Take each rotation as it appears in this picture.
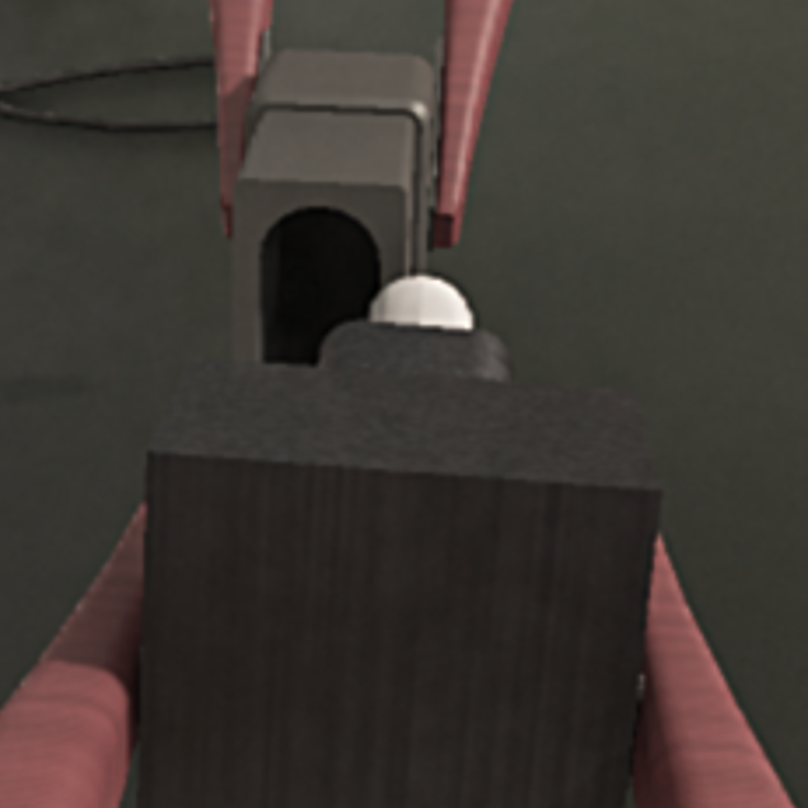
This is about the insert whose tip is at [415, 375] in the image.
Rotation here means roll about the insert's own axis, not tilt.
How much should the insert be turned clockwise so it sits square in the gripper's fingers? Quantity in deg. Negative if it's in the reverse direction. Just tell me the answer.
0
